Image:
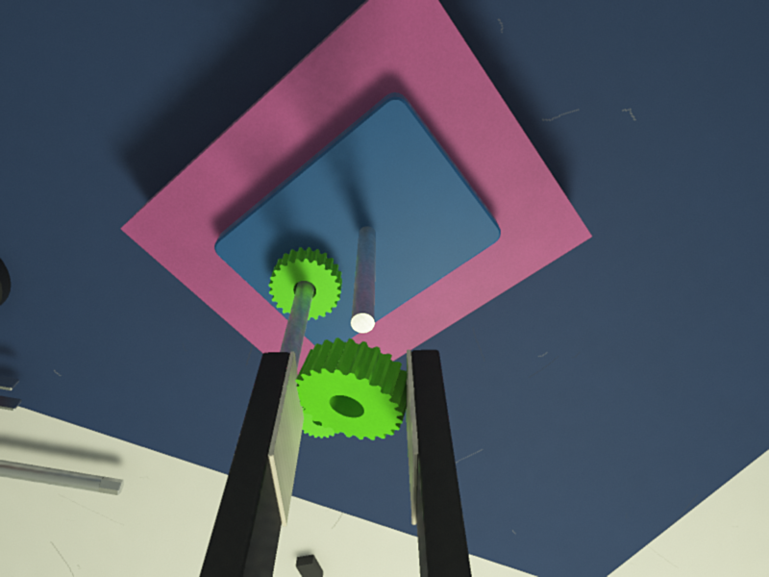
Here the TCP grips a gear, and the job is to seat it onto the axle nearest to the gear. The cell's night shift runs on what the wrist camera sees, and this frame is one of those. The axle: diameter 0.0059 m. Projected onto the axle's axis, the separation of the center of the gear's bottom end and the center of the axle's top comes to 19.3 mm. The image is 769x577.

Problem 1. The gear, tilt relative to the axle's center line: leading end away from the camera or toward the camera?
toward
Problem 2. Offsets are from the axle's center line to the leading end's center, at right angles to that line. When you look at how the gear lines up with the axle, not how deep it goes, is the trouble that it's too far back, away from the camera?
Yes
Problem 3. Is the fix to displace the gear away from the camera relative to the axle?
No
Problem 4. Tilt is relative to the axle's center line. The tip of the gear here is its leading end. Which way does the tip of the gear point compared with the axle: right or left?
Right
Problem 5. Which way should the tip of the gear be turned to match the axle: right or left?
Left
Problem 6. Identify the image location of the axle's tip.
(362,323)
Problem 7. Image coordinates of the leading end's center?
(358,375)
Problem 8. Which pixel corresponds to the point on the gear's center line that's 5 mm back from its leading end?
(351,393)
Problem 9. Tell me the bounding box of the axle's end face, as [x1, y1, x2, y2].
[351, 313, 374, 332]
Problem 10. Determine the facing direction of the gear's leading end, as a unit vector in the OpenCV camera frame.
[0.27, -0.67, 0.69]
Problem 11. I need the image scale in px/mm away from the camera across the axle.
3.2
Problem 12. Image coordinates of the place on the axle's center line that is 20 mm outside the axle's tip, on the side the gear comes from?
(359,374)
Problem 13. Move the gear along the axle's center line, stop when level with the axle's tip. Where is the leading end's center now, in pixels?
(361,326)
